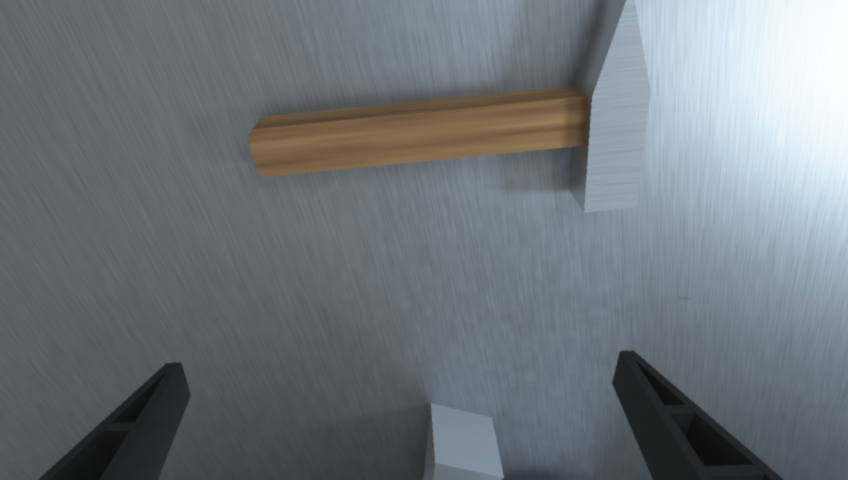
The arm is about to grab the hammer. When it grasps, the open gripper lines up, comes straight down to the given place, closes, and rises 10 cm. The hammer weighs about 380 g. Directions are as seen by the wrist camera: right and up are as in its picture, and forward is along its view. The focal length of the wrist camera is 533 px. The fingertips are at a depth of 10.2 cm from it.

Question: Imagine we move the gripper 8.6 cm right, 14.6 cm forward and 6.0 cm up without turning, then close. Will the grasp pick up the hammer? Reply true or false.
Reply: true
